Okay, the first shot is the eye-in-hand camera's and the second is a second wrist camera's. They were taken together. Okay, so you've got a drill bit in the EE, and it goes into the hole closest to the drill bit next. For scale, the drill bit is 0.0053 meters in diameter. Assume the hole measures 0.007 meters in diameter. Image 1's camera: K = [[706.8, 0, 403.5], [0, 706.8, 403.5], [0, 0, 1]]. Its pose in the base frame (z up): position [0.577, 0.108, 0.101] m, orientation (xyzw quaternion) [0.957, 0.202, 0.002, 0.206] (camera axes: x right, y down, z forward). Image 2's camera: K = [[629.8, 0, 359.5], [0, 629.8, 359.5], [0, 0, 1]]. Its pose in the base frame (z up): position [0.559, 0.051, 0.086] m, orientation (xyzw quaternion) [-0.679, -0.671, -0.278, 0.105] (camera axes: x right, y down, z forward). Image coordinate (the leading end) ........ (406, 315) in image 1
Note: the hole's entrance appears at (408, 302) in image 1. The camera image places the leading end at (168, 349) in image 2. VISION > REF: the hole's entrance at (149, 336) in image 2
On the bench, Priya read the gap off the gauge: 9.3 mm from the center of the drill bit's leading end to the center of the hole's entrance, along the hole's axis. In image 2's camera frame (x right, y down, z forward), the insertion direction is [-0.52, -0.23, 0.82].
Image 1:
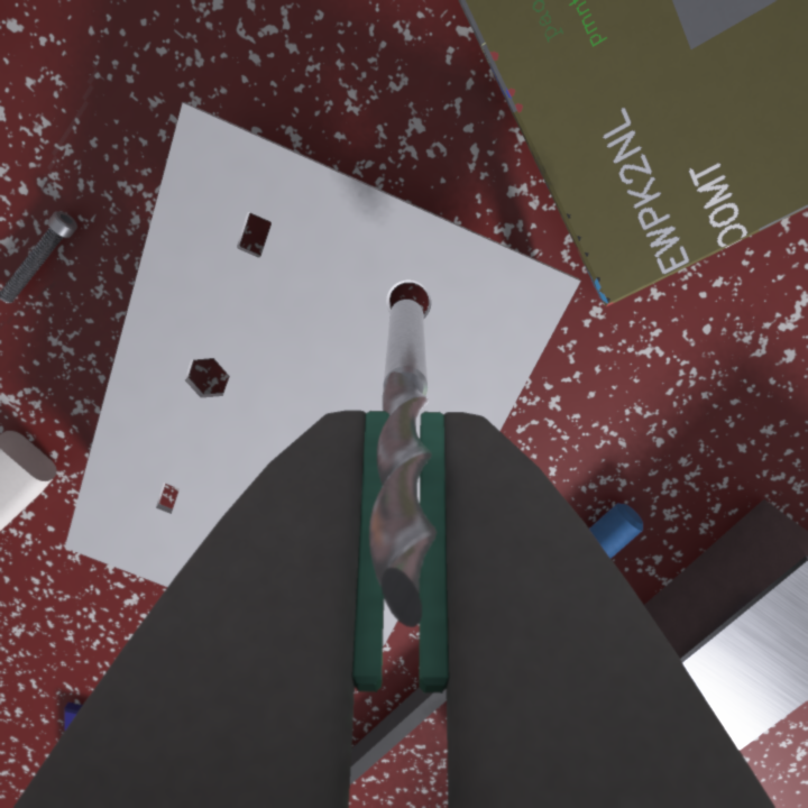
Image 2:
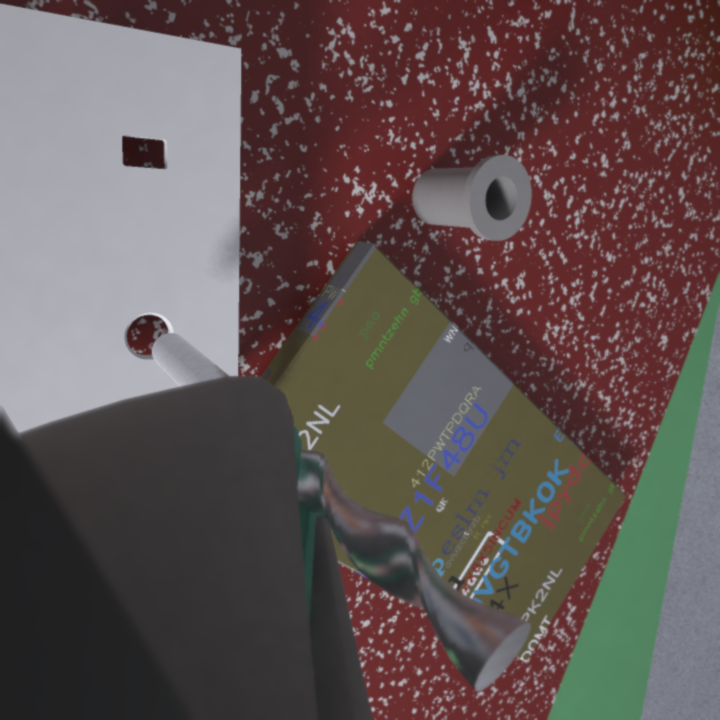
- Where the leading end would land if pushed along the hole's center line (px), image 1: (410, 299)
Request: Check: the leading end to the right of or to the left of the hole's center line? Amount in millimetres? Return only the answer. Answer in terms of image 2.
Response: 0.6 mm right
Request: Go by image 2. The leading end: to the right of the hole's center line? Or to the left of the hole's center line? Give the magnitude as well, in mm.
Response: 0.6 mm right
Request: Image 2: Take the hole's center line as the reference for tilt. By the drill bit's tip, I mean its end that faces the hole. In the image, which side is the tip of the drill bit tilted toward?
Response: Left
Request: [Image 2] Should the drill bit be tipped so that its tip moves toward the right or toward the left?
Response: Its tip should move toward the right.
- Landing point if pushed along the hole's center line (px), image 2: (153, 336)
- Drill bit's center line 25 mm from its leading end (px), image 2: (232, 407)
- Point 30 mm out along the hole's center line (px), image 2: (209, 385)
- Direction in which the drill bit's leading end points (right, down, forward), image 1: [0.01, -0.39, 0.92]
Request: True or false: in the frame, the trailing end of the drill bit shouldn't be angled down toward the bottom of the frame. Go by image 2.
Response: True
